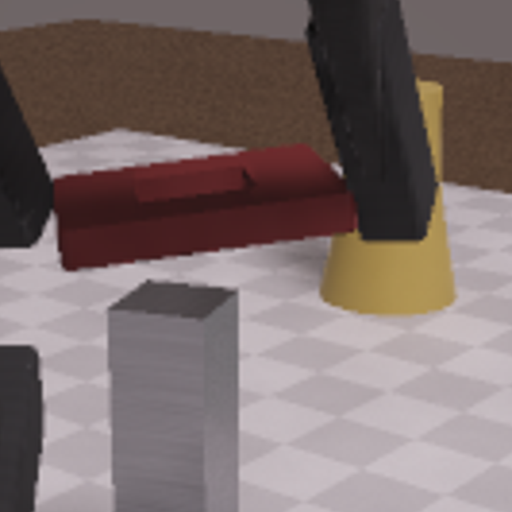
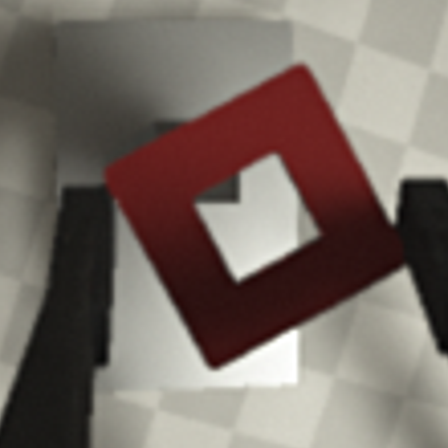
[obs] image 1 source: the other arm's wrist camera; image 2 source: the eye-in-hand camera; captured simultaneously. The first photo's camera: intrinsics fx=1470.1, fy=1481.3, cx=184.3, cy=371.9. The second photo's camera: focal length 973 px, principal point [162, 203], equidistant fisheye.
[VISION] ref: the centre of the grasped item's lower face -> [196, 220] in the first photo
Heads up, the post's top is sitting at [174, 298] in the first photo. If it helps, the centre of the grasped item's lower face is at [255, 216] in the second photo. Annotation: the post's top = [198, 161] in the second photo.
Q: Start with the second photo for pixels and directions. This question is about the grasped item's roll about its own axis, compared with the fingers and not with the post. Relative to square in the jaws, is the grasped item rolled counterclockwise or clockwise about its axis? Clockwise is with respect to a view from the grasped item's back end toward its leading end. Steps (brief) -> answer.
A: Across its leading end, its midline runs from [155, 270] to [354, 162]
Square in the fingers, that would run from [141, 218] to [367, 213]
So it's rolled about 27° counterclockwise
So: Counterclockwise

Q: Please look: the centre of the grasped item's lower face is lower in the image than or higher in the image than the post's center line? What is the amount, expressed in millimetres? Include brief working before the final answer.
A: Leading end at [255, 216], post at [198, 161]
Gap along the axis ≈ 15.7 mm
Pushed straight on, it lands at [239, 213]
Its miss has a component of 51.4 px down in the image
Scale that way ≈ 5.23 px/mm
Offset = 51.4 / 5.23 = 9.8 mm
So: Lower, 9.8 mm

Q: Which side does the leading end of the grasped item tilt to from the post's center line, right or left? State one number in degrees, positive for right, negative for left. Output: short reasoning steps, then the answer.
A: Leading end at [255, 216]
10 mm back along its center line: [261, 219]
If it were straight, that would be at [267, 218]
The difference has a component of 6.4 px left
At about 5.89 px/mm, that's 6.4 / 5.89 = 1.1 mm
Its back end leans asin(1.1 / 10) = 6° that way, so its leading end points right
So: 6

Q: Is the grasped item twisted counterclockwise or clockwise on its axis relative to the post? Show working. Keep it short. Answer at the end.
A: Across its leading end, its midline runs from [155, 270] to [354, 162]
Matched to the post, that would run from [141, 218] to [367, 213]
So it's rolled about 27° counterclockwise
So: Counterclockwise
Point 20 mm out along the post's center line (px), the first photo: [172, 172]
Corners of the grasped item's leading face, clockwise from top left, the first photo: [58, 211], [308, 177], [361, 232], [61, 273]
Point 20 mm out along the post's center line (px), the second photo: [214, 159]
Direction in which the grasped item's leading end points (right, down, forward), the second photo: [0.01, -0.03, 1.00]
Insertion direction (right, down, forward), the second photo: [-0.10, -0.03, 0.99]
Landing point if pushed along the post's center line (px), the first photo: [198, 323]
